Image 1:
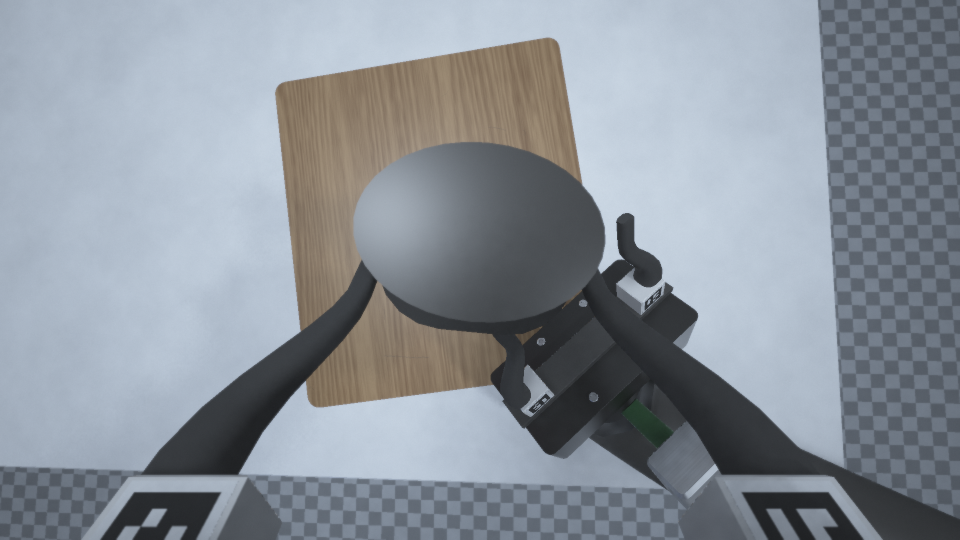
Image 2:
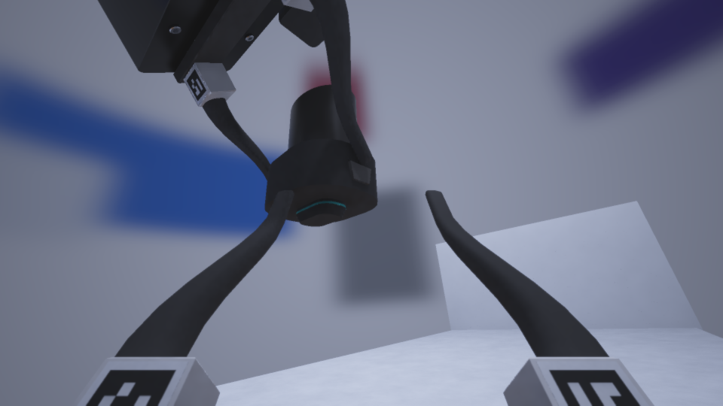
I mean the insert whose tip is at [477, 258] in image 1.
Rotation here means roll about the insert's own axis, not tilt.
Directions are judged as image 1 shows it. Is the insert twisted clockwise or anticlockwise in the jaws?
clockwise
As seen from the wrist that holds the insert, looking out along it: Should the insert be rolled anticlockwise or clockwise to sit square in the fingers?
anticlockwise
